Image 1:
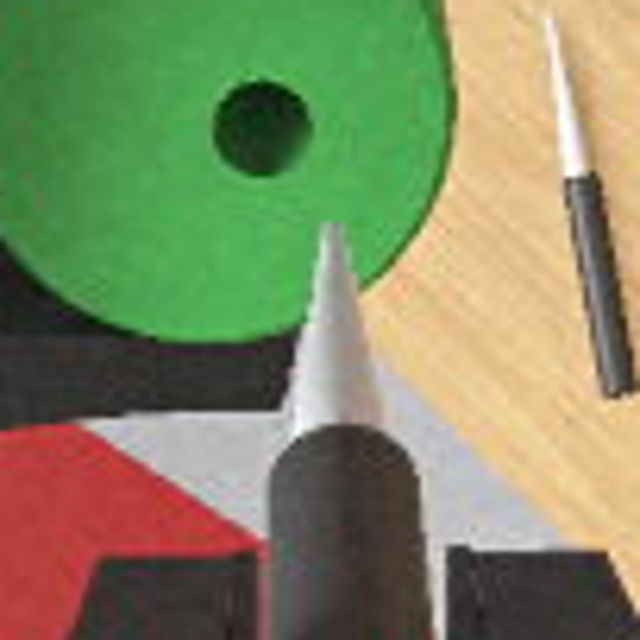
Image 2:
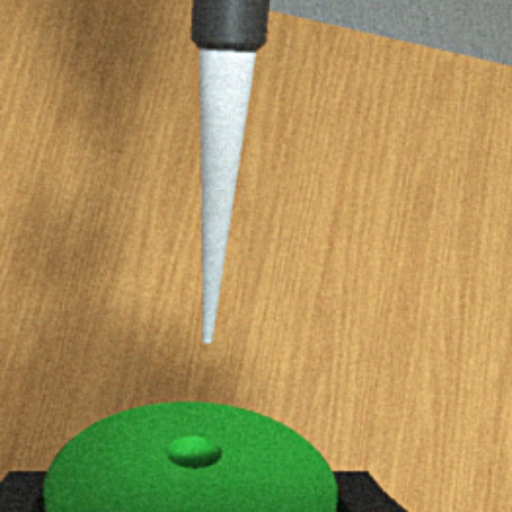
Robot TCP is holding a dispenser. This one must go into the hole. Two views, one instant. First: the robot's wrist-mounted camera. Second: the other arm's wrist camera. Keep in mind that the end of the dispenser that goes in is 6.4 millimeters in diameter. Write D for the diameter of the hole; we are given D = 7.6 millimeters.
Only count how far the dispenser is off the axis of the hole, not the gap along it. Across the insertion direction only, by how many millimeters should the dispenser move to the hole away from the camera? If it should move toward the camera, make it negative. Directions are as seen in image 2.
-5.7 mm
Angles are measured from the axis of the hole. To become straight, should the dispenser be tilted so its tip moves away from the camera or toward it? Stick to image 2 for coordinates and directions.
It should be tilted so its tip moves away from the camera.
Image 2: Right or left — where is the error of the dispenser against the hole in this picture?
Right
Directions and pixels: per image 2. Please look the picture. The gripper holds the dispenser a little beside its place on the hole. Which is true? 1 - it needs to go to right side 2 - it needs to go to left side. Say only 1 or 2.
2
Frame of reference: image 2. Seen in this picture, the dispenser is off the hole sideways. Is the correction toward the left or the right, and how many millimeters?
Toward the left, 1.5 mm
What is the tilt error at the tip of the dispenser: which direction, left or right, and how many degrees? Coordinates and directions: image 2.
Left, 2°
